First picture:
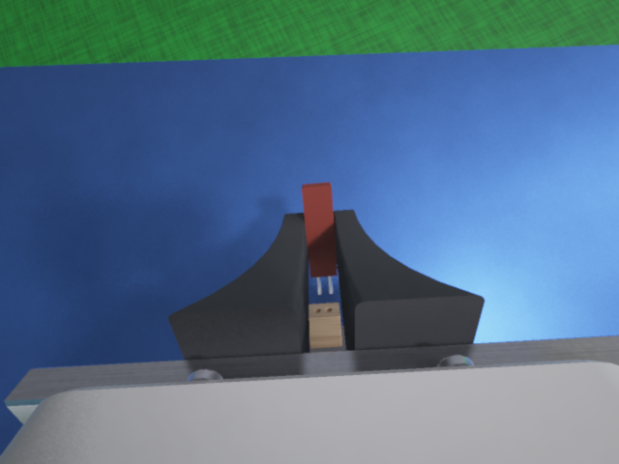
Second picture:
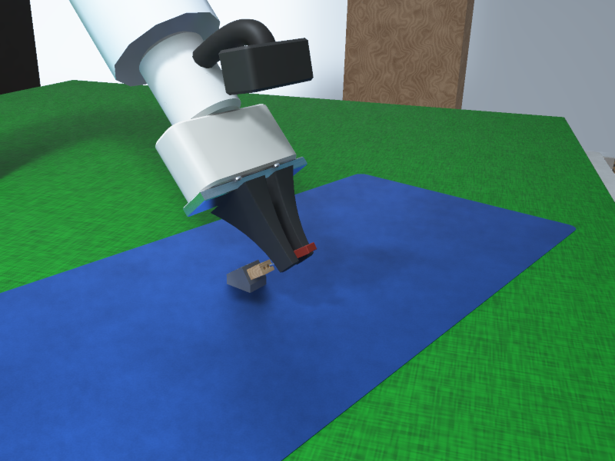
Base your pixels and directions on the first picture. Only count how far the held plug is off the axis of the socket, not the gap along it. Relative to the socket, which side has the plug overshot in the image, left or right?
Right
